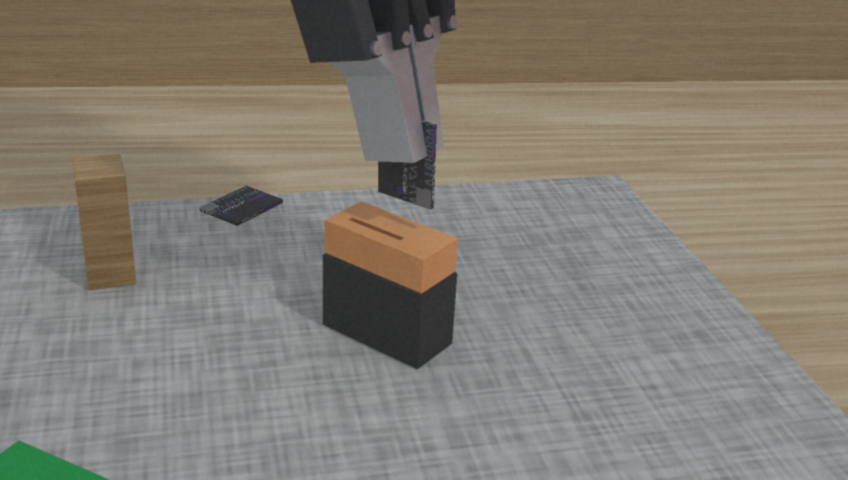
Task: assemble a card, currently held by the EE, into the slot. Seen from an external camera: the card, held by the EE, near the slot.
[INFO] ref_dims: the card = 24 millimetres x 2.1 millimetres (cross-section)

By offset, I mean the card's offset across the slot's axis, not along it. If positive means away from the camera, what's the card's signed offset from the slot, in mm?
+4 mm

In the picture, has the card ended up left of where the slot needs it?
No
